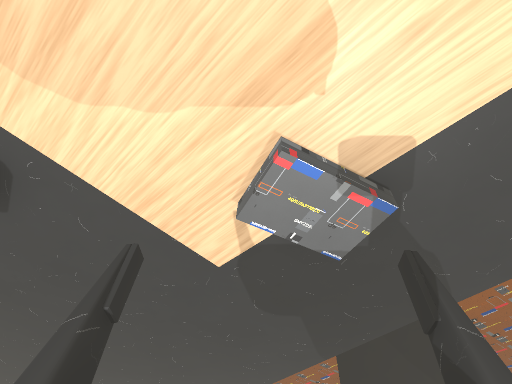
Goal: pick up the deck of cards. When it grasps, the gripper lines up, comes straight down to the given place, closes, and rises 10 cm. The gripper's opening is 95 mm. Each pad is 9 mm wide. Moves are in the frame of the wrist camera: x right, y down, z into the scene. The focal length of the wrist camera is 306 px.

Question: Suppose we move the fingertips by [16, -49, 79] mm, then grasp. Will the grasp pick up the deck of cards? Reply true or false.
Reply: false

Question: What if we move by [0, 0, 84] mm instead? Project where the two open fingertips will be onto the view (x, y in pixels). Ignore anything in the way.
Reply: [190, 225] and [337, 229]

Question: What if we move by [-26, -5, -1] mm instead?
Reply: [70, 236] and [329, 242]
